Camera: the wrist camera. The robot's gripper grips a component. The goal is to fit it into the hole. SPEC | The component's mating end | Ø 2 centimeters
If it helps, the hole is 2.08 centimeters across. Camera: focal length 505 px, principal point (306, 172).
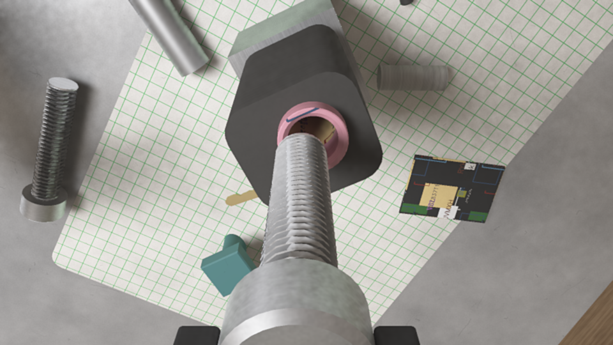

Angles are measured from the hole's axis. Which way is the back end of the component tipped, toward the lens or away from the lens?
Toward the lens

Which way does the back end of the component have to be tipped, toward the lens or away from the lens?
Away from the lens

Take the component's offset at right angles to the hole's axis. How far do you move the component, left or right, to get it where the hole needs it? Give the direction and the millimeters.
4.9 mm right
